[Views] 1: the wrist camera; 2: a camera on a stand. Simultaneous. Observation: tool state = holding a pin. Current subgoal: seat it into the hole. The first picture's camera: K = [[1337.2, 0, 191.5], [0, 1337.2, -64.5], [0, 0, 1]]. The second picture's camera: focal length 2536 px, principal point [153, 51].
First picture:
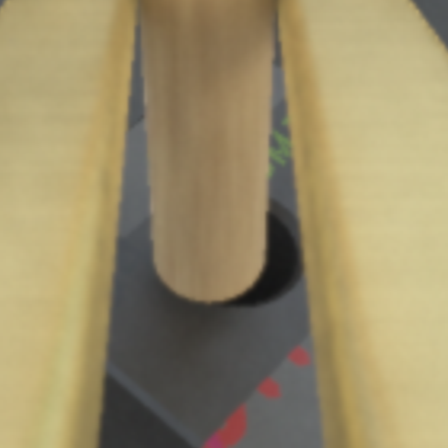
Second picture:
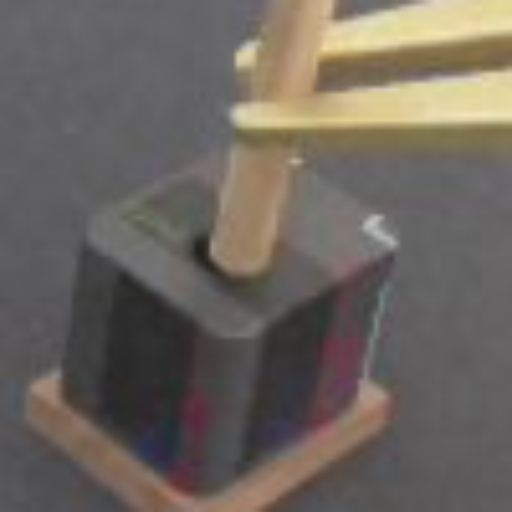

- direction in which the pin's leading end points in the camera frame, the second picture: [-0.16, 0.78, 0.61]
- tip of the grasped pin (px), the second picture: [238, 254]
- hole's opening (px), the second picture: [225, 250]
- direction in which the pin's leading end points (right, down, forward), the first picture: [0.01, 0.73, 0.69]
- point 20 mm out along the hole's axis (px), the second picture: [241, 165]
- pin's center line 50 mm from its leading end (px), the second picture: [290, 44]
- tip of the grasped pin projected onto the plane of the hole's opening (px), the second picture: [237, 261]
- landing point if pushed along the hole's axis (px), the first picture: [208, 263]
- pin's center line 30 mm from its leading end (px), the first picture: [207, 51]

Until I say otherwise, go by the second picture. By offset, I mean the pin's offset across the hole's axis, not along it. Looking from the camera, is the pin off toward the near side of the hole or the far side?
Near side

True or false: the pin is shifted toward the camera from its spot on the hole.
True

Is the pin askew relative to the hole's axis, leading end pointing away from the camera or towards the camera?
away

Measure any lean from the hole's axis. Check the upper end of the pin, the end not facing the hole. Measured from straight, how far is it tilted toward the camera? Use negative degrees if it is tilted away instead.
3.3°
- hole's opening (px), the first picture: [237, 246]
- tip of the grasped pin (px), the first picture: [209, 252]

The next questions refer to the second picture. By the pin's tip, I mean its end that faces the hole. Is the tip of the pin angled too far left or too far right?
Too far left

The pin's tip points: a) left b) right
a
